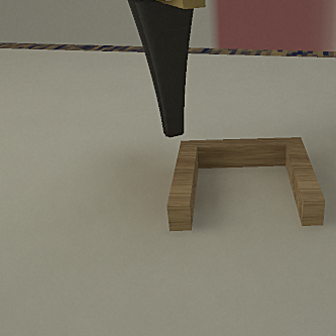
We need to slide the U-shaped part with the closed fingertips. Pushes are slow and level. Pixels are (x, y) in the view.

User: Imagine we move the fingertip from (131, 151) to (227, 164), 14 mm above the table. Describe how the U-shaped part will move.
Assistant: It slides along with almost no turn.
